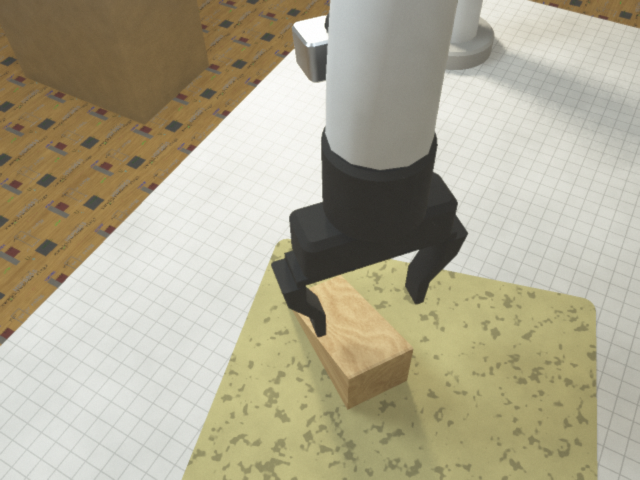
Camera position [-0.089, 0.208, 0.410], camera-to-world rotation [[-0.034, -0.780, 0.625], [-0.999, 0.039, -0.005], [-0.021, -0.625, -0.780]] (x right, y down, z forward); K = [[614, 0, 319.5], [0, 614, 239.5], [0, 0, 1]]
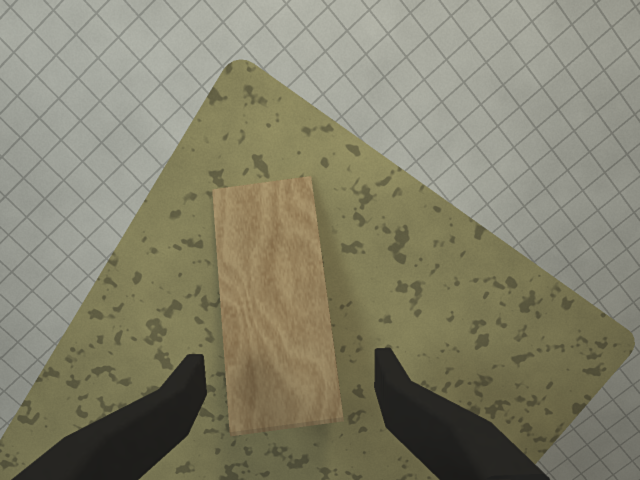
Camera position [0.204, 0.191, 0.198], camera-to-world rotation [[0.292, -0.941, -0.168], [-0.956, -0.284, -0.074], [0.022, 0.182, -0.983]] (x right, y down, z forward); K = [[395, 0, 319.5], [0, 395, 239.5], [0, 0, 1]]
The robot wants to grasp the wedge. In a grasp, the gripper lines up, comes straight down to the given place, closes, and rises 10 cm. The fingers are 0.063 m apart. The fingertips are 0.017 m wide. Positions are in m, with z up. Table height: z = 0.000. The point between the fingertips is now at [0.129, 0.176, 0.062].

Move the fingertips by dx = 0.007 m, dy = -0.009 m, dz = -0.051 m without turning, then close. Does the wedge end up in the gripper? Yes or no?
No

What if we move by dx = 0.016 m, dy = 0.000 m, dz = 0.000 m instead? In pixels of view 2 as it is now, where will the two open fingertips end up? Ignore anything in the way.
[215, 337] and [387, 332]

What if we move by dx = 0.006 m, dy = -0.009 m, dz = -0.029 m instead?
[246, 335] and [387, 331]

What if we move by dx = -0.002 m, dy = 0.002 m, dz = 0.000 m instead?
[198, 378] and [366, 373]

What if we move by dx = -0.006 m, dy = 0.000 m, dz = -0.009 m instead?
[208, 376] and [366, 371]
